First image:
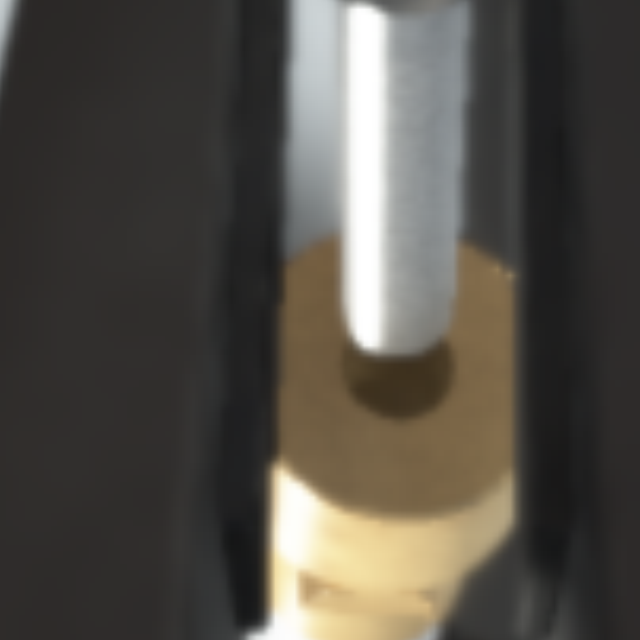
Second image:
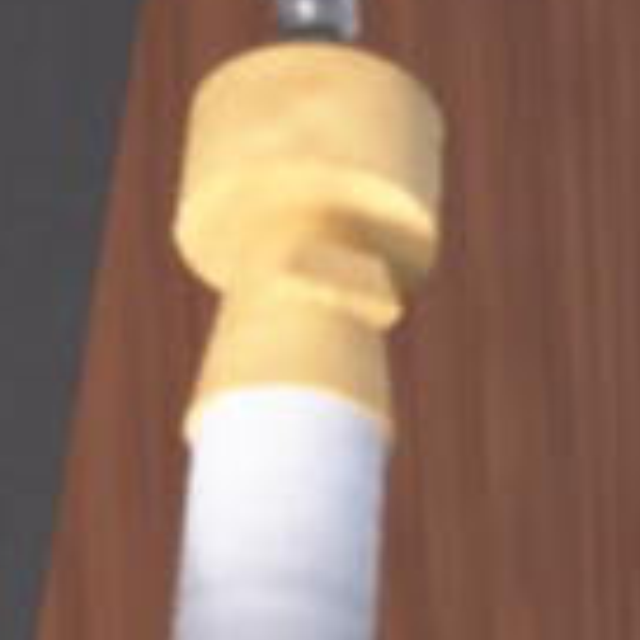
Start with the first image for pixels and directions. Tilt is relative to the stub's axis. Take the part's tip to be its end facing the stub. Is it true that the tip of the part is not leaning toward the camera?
Yes

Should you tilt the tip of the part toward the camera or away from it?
toward

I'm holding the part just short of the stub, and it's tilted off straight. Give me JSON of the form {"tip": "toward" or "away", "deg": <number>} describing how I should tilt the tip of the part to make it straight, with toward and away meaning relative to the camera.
{"tip": "toward", "deg": 3}

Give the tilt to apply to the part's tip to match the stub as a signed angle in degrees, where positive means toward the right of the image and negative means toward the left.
-5°
